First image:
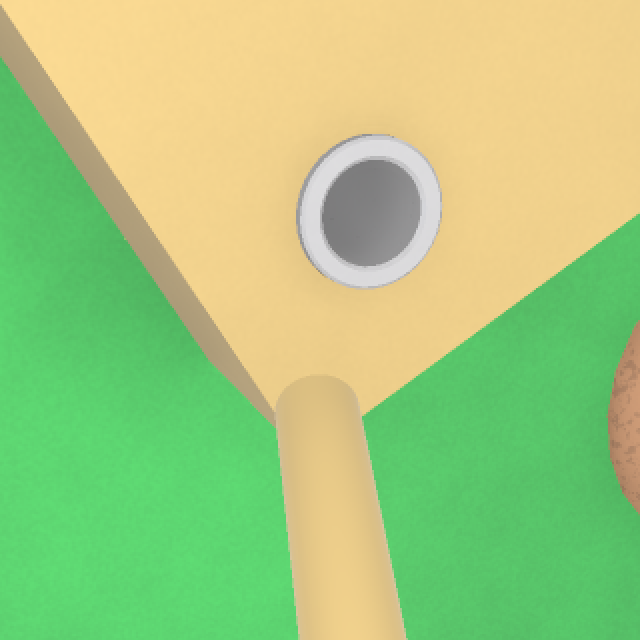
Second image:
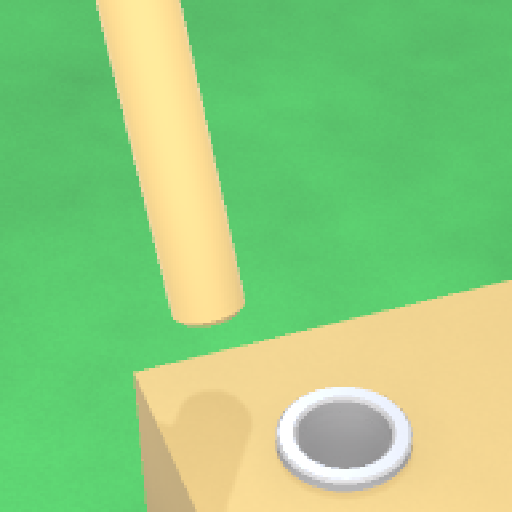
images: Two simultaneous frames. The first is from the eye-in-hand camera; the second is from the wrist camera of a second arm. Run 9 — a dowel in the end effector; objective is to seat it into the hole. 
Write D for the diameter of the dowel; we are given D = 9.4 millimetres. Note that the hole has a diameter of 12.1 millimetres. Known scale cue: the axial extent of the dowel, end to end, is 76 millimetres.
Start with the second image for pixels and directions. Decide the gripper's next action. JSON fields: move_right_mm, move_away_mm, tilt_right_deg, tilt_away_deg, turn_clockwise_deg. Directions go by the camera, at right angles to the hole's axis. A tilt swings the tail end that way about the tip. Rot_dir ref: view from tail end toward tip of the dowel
{"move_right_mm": 16.9, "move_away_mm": -13.3, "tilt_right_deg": 11, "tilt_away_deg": -17, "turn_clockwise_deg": 0}
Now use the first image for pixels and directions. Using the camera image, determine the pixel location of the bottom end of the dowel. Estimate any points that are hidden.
(316, 406)
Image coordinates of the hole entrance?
(373, 214)
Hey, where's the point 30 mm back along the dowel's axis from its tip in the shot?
(342, 577)
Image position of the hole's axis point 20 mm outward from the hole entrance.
(448, 249)
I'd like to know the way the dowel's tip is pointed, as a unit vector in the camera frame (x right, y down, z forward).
[-0.02, -0.60, 0.80]
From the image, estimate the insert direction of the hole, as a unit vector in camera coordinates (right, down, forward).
[-0.27, -0.38, 0.88]
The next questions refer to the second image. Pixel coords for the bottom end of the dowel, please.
(210, 314)
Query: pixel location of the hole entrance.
(344, 431)
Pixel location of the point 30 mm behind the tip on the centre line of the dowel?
(158, 87)
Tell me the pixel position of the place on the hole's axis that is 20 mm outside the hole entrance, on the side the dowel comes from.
(349, 311)
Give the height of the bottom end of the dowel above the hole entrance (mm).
8.2 mm
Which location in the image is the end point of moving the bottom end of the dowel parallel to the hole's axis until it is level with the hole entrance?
(212, 361)
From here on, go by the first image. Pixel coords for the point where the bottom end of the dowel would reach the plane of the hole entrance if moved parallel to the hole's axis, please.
(292, 385)
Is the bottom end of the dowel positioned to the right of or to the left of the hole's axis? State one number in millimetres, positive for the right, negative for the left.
-9.2
